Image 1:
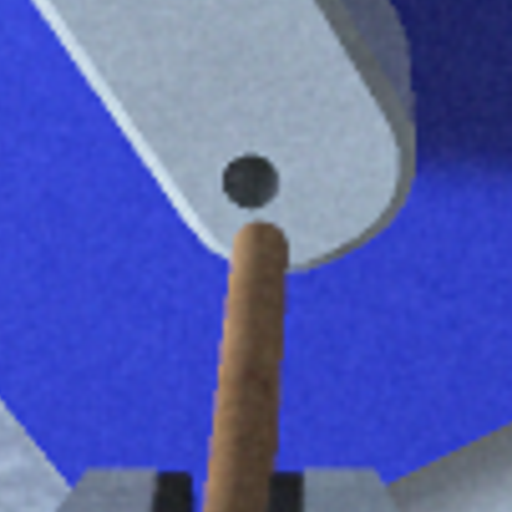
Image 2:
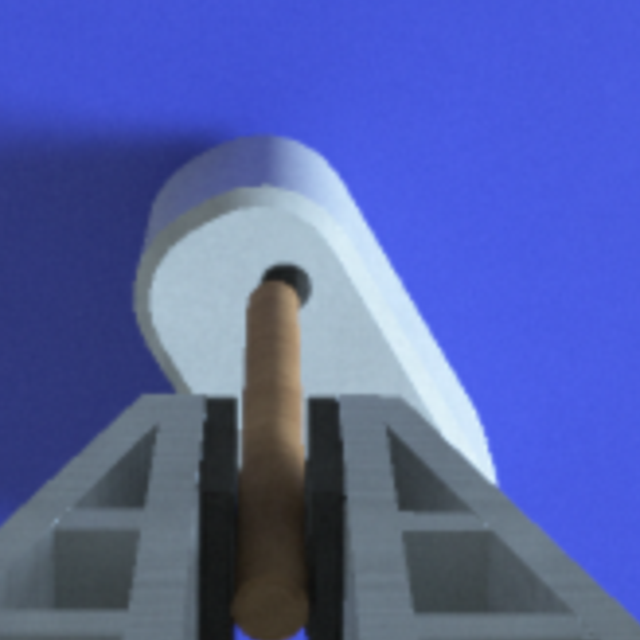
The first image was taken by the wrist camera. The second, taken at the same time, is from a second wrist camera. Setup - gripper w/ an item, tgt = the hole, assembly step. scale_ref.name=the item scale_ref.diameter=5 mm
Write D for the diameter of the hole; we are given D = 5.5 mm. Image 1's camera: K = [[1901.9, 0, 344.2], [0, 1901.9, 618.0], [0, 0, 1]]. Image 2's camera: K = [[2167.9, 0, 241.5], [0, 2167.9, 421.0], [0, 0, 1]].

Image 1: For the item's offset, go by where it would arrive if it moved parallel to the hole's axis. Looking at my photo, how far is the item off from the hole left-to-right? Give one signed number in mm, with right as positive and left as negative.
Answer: +1.4 mm
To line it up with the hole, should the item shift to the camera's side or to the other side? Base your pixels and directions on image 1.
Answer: the camera's side
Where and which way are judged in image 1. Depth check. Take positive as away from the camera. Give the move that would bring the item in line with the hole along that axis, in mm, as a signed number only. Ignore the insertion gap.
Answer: -1.2
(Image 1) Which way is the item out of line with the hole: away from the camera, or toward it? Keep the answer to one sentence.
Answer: It is out of line away from the camera.
